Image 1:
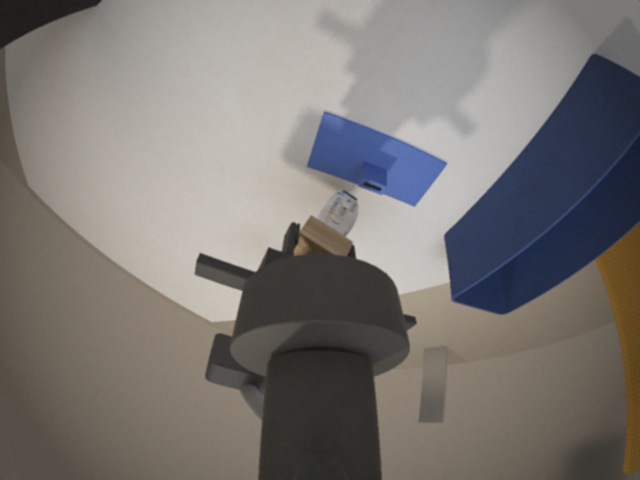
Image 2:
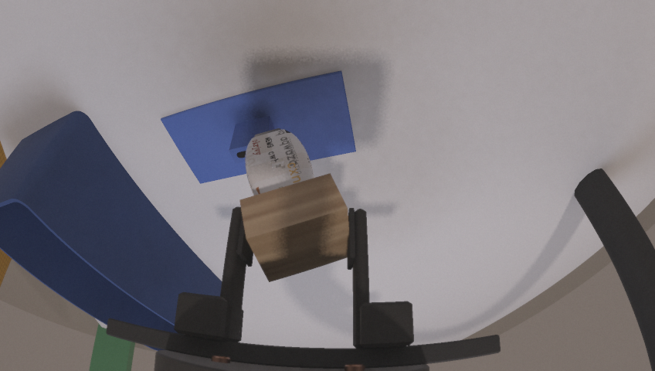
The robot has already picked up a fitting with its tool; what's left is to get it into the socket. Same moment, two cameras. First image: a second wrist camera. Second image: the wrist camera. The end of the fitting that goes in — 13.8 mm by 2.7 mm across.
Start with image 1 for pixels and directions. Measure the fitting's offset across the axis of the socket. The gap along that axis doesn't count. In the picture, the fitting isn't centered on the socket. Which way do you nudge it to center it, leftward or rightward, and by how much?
Rightward, 16.4 mm

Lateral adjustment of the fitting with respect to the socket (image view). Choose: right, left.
Right

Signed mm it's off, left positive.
16.4 mm

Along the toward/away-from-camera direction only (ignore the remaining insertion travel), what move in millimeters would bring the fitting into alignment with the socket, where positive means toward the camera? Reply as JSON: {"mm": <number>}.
{"mm": 7.7}

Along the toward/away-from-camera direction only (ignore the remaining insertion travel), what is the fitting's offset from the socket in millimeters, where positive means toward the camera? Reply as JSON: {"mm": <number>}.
{"mm": -7.7}

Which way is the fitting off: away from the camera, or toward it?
away

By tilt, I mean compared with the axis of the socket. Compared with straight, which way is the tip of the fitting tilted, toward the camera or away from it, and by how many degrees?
Away from the camera, 4°

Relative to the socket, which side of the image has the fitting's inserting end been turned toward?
Right

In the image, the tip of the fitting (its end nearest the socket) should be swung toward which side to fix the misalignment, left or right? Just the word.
left

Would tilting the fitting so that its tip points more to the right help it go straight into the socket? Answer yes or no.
no

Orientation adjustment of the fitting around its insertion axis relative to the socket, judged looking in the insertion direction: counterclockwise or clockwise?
counterclockwise

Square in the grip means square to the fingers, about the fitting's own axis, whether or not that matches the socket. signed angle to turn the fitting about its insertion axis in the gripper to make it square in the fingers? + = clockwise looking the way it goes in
+6°

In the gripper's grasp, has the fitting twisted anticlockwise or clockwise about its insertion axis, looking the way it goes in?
Anticlockwise

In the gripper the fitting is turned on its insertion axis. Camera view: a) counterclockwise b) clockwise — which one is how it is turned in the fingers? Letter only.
a
